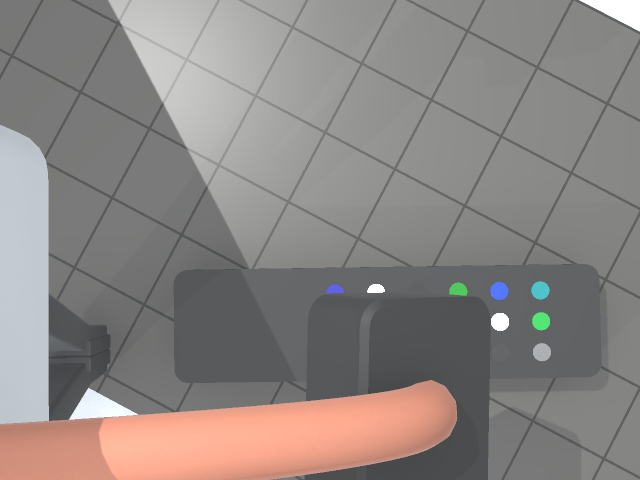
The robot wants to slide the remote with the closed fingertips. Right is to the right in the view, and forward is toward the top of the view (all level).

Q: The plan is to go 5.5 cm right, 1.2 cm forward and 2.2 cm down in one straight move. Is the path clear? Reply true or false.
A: false
